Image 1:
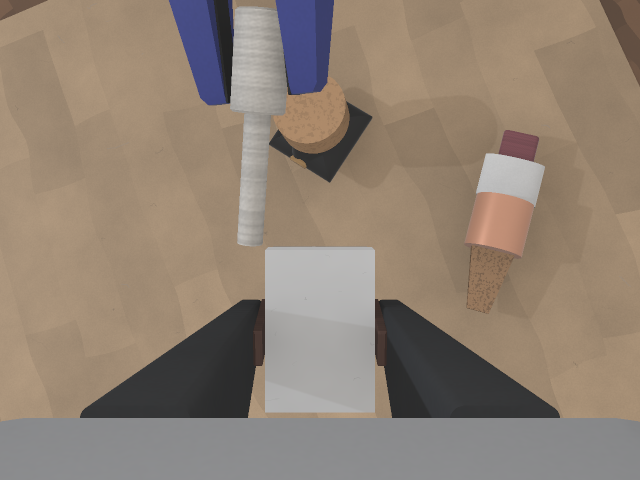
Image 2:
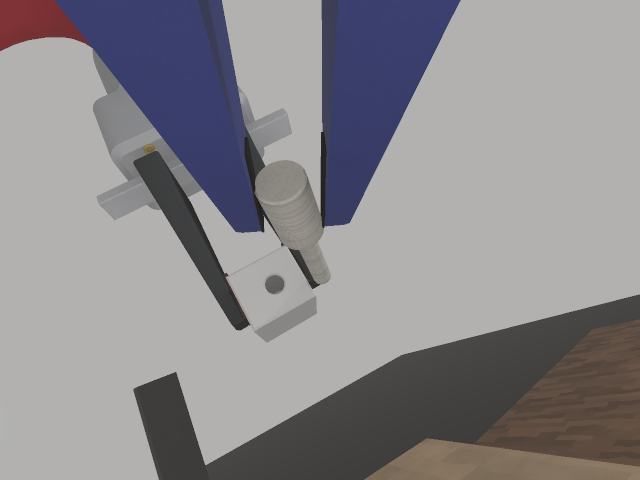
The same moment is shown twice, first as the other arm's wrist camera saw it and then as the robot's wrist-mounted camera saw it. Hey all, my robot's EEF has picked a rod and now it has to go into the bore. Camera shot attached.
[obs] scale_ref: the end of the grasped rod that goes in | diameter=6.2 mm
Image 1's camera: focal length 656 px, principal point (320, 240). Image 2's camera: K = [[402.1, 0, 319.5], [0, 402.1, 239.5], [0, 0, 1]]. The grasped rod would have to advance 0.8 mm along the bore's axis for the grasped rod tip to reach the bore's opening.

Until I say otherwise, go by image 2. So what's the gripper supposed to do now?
Swing the rod's tail end 11° right and 9° toward the bottom of the picture, pivoting on its tip. Shift the rod 16.3 mm left and 2.6 mm toward the bottom of the picture. Then guide it straight in.

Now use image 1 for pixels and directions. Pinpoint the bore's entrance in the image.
(313, 246)

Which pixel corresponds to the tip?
(249, 243)

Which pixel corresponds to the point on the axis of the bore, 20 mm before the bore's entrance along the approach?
(313, 161)

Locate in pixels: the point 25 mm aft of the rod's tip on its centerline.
(256, 139)

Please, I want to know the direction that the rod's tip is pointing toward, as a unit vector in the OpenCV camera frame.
[-0.08, 0.97, 0.23]

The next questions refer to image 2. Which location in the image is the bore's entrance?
(274, 284)

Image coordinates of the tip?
(322, 276)

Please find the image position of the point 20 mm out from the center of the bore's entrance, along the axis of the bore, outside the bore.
(267, 267)

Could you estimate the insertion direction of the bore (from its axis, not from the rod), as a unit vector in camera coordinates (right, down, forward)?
[0.00, 0.35, 0.94]

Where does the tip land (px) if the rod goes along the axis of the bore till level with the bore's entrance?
(322, 276)

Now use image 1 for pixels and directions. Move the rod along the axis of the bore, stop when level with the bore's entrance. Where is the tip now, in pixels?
(249, 246)
